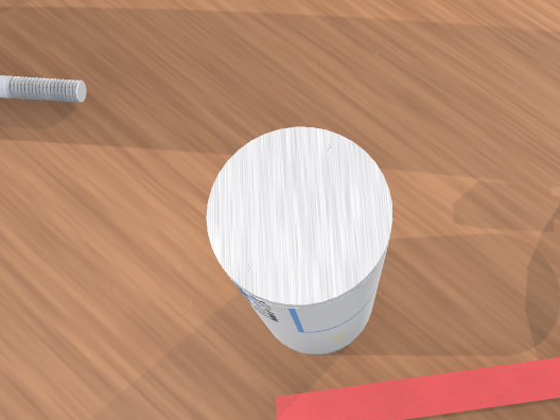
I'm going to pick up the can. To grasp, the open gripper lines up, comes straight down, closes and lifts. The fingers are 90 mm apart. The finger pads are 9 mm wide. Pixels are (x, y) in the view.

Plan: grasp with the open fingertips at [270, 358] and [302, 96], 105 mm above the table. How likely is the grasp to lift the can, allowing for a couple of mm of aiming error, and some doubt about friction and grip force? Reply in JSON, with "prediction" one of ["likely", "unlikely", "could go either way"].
{"prediction": "likely"}
